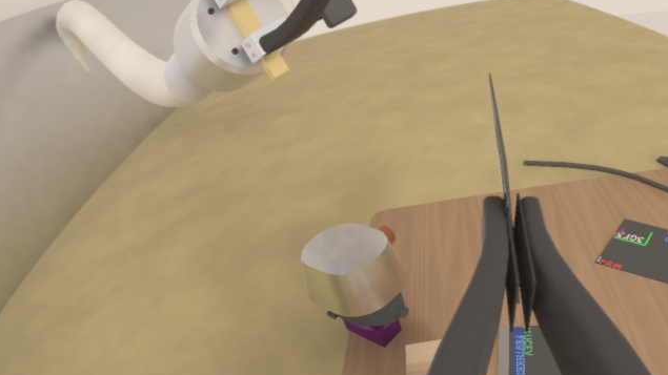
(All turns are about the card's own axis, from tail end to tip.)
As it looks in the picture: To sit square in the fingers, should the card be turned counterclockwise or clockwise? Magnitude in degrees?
clockwise, 9°

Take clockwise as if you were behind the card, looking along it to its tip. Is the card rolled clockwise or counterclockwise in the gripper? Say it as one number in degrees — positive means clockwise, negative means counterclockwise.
-9

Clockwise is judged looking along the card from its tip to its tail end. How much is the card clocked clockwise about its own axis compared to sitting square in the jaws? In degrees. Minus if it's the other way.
9

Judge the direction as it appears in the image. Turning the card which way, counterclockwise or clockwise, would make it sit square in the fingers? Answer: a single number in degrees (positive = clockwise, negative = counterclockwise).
9
